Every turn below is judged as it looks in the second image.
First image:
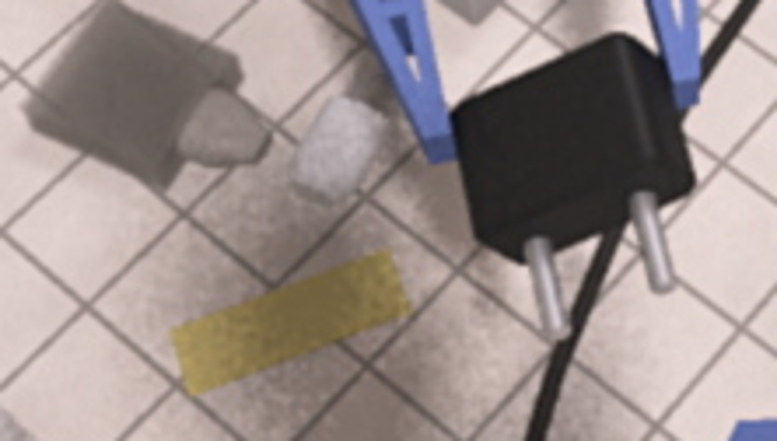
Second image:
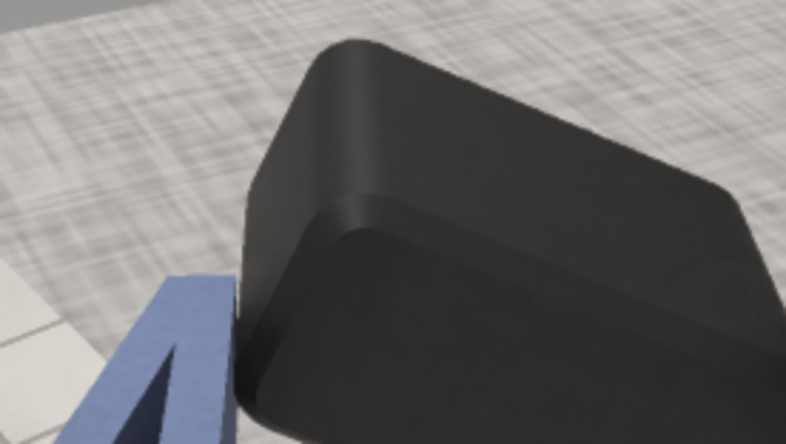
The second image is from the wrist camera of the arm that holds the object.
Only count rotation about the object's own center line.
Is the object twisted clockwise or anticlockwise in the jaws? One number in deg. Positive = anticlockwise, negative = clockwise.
-24
